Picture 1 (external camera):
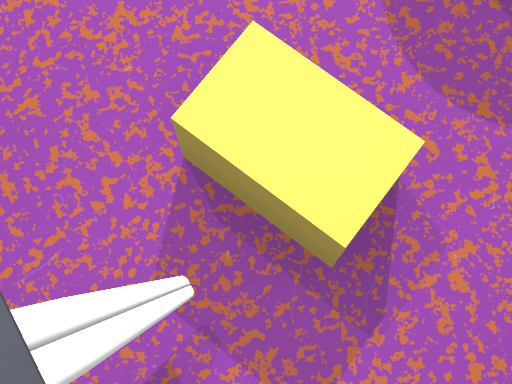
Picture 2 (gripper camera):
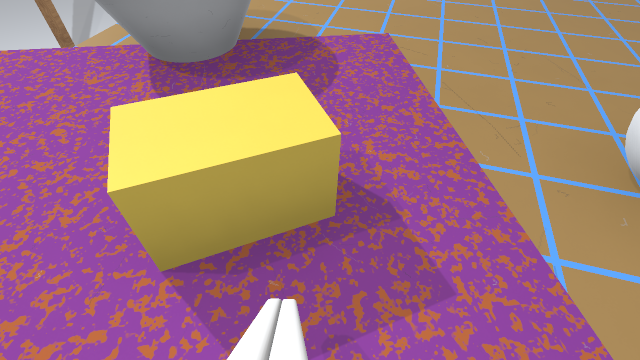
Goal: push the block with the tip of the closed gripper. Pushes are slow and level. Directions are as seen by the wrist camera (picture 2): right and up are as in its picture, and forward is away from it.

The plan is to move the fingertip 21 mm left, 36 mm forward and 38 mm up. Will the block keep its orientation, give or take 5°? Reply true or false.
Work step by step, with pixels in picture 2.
The push goes from (282, 306) to (239, 178).
In picture 2, it goes mostly up.
The center of mass is at (232, 166).
The push's line passes through the center of mass.
Pushing up, through the center of mass, slides it with almost no turn.
Answer: true

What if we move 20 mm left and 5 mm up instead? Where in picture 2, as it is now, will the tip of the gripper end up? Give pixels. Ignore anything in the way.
(215, 288)
